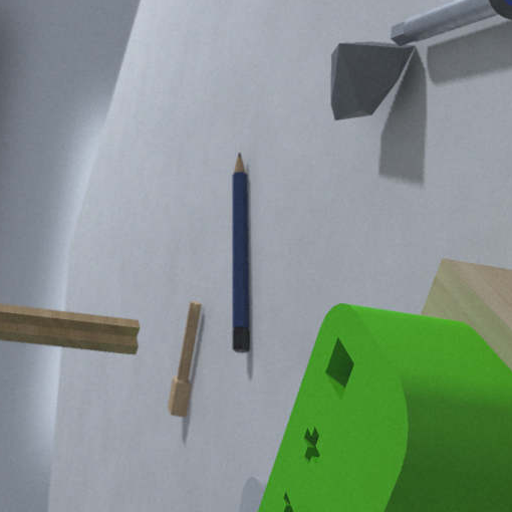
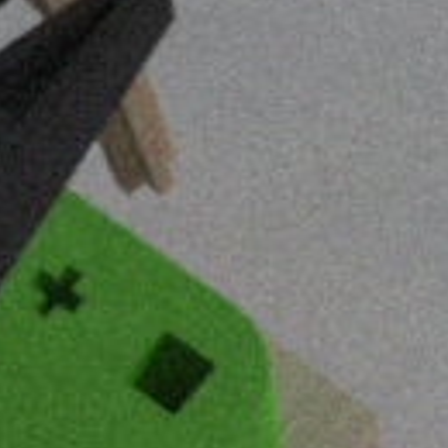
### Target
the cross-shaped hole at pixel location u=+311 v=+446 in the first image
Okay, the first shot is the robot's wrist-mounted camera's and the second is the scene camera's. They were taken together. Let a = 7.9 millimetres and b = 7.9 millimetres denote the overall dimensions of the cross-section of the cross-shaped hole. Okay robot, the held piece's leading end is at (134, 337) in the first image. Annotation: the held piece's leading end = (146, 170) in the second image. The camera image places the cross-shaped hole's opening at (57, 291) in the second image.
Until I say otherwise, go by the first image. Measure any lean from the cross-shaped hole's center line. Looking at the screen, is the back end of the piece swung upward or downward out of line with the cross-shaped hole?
downward
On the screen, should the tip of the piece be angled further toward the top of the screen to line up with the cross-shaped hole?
No
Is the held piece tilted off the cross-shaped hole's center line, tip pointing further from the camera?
yes
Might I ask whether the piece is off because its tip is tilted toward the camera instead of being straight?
No
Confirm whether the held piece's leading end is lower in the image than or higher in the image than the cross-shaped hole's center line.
higher
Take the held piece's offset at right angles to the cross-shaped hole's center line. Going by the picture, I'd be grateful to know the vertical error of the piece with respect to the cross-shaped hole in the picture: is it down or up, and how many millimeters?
Up, 16.4 mm
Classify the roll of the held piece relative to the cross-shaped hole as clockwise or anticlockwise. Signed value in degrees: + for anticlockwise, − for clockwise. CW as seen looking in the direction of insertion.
-9
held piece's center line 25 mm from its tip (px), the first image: (15, 323)
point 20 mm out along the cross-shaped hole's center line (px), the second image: (34, 225)
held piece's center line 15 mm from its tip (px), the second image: (126, 119)
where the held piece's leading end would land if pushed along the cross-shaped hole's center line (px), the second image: (179, 308)
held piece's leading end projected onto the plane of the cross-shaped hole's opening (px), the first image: (319, 364)
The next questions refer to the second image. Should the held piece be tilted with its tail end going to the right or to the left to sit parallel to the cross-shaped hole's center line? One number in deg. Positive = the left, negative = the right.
-3
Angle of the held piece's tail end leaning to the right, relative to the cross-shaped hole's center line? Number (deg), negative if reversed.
-3
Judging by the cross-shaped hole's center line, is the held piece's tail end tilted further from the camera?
no
